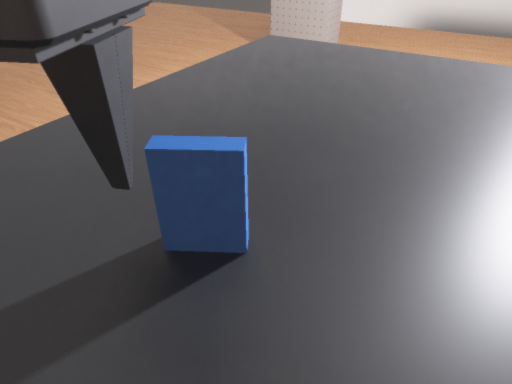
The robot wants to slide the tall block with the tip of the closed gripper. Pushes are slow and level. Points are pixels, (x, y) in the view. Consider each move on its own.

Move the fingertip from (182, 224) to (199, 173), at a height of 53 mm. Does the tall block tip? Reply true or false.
true

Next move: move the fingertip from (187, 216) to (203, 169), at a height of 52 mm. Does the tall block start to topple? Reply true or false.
true
